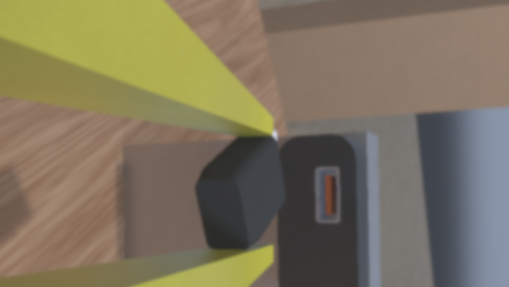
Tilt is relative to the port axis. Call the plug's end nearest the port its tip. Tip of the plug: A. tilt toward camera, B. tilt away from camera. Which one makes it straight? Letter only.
A
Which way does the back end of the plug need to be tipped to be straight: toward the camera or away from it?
The back end needs to be tipped away from the camera.
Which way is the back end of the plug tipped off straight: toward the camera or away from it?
The back end is tipped toward the camera.
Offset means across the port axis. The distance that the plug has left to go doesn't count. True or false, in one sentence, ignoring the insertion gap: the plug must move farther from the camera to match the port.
False, it must not move farther from the camera.
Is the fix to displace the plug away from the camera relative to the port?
No
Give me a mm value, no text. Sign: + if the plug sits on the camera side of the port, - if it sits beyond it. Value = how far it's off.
-3.3
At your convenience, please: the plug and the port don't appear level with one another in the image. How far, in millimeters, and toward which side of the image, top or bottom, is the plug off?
Toward the top, 9.3 mm
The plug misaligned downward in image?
No
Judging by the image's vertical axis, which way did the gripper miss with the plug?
Up
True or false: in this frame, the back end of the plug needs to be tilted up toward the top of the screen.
True
